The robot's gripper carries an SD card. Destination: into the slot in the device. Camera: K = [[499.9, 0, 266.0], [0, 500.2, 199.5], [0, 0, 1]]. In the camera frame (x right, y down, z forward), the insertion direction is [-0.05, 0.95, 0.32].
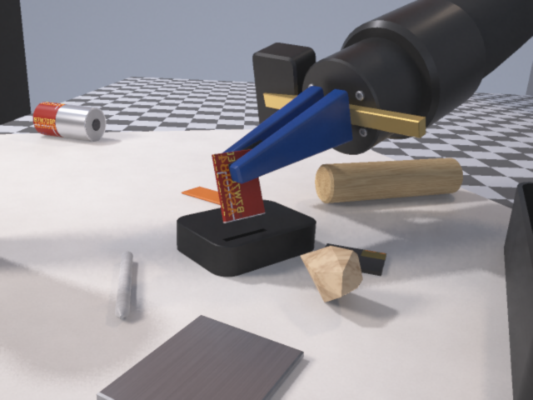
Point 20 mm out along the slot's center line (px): (247,195)
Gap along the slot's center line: 9 mm
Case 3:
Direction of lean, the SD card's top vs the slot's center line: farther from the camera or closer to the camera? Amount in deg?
Farther, 16°
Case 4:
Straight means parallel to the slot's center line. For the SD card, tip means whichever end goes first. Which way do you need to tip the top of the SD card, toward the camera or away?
toward
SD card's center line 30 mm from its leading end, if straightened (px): (247,156)
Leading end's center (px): (244,218)
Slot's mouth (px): (245,234)
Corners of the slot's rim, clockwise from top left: (222,239), (263,228), (267,230), (226,241)
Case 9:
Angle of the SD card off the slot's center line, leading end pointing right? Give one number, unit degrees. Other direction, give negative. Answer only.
12
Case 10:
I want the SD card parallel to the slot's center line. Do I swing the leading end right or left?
Left
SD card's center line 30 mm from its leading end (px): (234,155)
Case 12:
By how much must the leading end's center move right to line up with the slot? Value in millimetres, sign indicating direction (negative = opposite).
1
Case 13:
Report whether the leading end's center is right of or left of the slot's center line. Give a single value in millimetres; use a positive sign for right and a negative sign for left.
-1
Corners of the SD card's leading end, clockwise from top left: (223,223), (262,213), (265,213), (226,222)
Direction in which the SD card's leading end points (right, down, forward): [0.17, 0.98, 0.05]
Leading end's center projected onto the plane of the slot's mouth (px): (244,235)
